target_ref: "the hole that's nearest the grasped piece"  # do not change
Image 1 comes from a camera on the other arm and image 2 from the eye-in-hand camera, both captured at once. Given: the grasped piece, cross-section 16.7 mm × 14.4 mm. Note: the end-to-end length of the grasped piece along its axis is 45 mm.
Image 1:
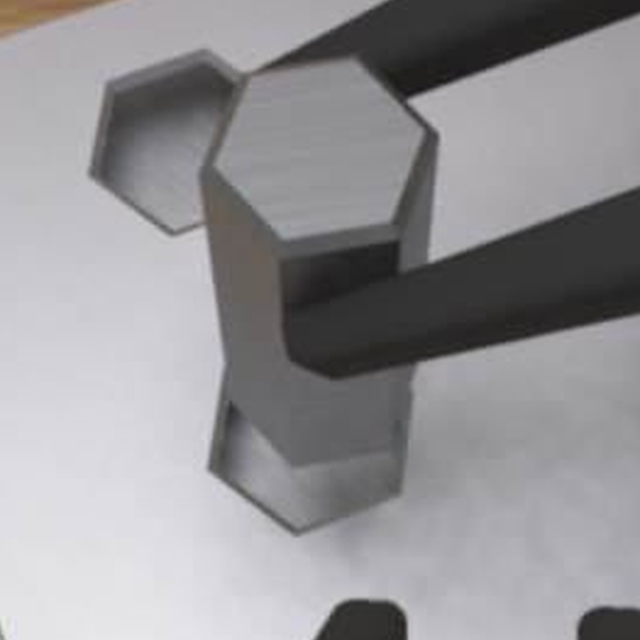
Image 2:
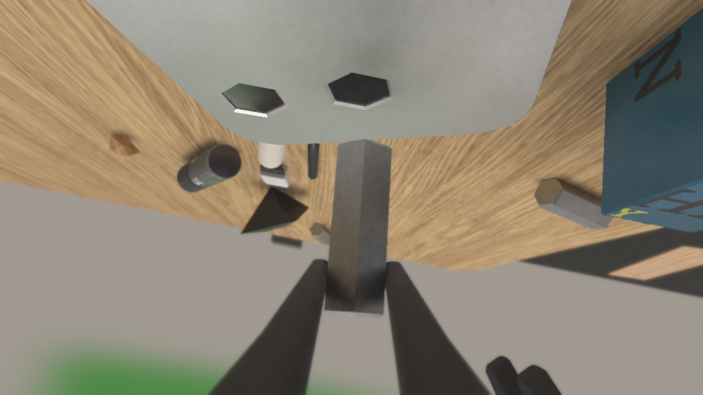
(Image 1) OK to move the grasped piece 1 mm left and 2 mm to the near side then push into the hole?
No. That move goes the wrong way. Swing the grasped piece's tail end 2° to the near side, pivoting on its tip. Roll it 12° counterclockwise, as seen from its tail end. Shift the grasped piece 1 mm left and 2 mm to the far side. Then guide it straight in.

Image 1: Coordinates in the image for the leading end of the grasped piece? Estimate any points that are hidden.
[324, 386]

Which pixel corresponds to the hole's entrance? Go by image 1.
[311, 429]

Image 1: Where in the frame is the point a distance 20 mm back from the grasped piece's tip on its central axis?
[322, 295]

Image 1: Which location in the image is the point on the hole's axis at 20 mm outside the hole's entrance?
[314, 359]

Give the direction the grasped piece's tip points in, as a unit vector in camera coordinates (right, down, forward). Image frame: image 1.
[-0.06, 0.40, 0.92]

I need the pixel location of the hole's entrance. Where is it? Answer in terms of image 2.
[359, 92]

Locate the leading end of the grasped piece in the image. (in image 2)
[364, 149]

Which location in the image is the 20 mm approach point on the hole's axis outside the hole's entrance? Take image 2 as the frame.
[357, 156]

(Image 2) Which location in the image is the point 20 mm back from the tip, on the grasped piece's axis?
[360, 219]

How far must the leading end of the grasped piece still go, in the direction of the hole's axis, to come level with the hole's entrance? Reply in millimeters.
18 mm

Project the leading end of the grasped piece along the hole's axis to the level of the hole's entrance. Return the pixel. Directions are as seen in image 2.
[366, 91]

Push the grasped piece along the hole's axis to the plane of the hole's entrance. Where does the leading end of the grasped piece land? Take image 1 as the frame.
[321, 447]

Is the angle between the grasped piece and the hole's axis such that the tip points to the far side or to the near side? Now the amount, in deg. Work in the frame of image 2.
1° to the near side
